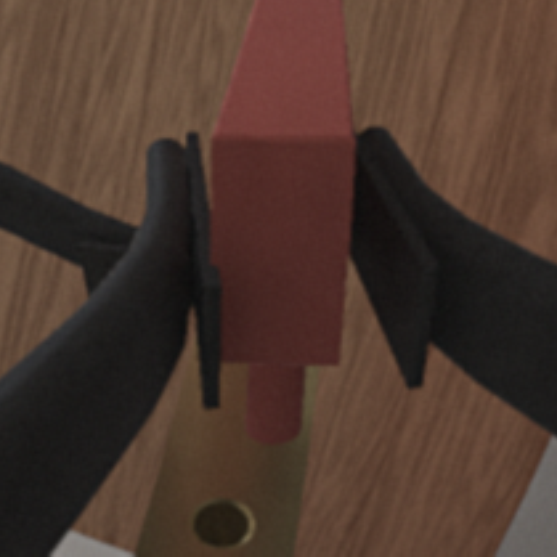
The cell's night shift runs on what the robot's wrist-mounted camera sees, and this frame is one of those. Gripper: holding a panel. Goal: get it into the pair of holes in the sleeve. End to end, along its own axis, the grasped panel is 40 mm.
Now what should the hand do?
Tilt the panel's back end 10° right and 14° toward the camera, pivoting on its leading end. Move the panel 2.1 mm left and 3.7 mm toward the camera. Then push it straight in.
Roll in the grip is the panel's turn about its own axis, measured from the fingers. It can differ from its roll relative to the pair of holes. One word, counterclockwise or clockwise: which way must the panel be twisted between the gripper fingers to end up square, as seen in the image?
counterclockwise
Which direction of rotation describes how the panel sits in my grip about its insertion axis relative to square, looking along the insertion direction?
Clockwise
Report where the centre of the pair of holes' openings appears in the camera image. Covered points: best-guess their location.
(251, 381)
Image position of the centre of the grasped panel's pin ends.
(286, 317)
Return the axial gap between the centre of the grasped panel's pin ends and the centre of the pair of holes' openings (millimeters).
11.2 mm
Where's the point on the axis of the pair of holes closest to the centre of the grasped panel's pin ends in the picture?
(264, 334)
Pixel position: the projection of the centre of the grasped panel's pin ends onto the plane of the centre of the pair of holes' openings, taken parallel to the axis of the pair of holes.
(272, 364)
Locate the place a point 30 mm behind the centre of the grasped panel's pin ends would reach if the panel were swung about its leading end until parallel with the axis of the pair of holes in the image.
(330, 149)
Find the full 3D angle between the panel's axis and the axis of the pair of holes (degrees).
17°
